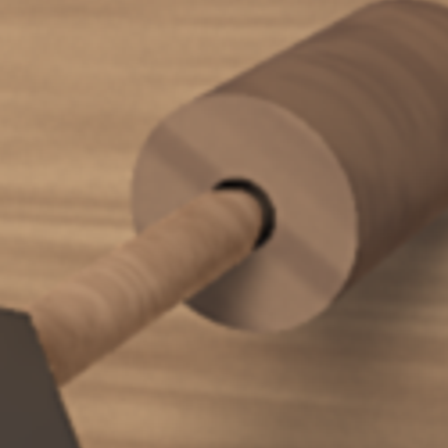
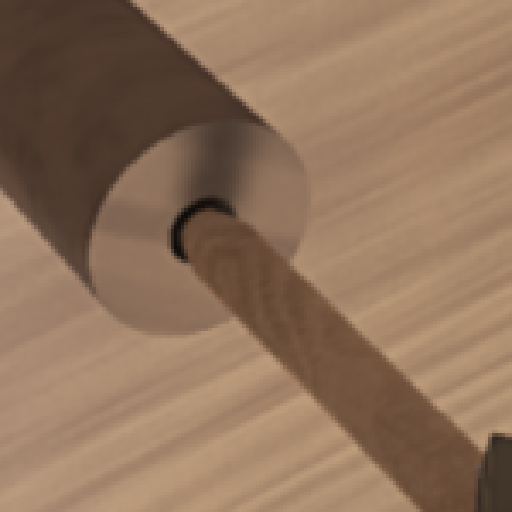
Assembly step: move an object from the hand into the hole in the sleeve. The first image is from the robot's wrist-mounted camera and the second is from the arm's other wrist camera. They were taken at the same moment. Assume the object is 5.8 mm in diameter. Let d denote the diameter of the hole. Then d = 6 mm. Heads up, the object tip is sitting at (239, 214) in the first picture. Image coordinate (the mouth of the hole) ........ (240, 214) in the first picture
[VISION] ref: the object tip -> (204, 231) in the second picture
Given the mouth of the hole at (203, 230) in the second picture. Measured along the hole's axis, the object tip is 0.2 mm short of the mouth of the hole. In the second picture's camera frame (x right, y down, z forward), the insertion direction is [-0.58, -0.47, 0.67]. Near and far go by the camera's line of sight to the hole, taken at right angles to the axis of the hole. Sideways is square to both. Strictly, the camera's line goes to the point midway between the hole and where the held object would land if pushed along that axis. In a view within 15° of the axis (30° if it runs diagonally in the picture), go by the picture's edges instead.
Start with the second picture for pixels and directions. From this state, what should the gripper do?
It's lined up and straight, so slide it straight in.
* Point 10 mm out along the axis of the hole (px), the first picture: (184, 252)
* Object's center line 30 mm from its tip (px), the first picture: (51, 341)
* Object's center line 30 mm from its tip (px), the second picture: (408, 437)
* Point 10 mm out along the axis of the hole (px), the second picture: (265, 293)
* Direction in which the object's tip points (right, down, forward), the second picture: [-0.58, -0.47, 0.67]
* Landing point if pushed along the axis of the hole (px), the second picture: (203, 230)
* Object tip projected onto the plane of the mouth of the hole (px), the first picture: (240, 214)
